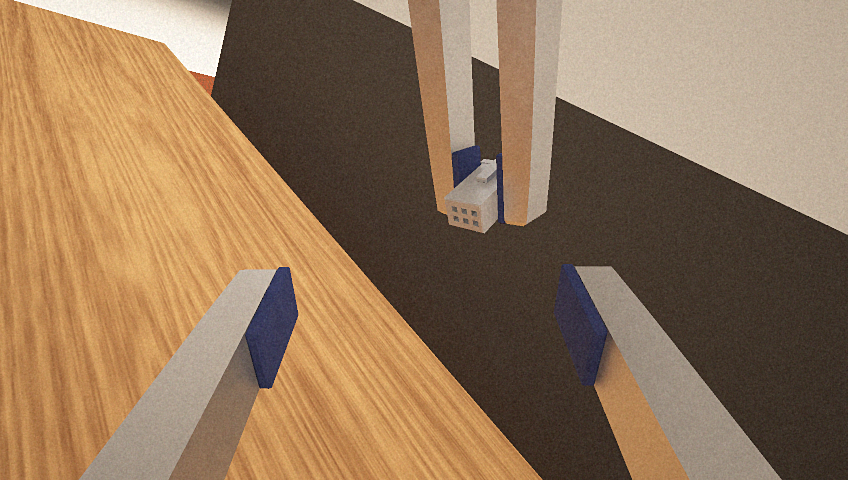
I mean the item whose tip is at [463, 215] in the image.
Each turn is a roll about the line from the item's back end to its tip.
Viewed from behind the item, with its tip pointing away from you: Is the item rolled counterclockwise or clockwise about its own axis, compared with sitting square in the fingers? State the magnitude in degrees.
Counterclockwise, 5°
